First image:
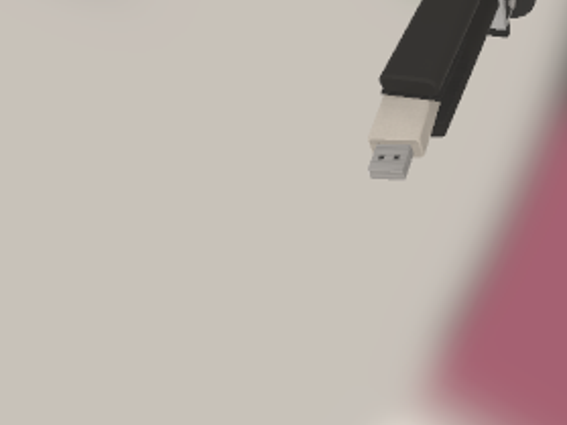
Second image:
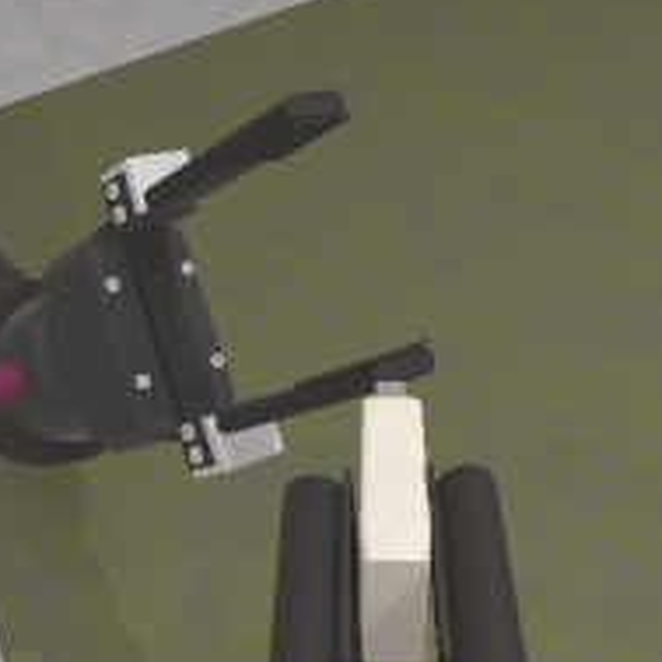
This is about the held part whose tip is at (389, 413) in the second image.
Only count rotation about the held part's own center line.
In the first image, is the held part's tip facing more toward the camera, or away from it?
Toward
